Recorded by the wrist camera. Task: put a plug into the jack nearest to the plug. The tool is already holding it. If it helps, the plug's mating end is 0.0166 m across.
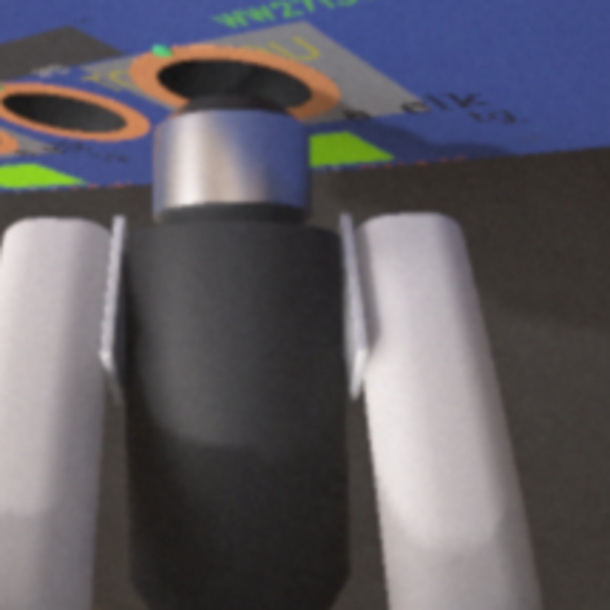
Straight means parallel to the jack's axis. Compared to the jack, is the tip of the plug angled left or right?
Left.

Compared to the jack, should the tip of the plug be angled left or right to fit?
Right.

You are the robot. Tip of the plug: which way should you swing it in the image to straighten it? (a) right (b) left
a

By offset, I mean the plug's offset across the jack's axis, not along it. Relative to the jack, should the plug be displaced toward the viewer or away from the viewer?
Away from the viewer
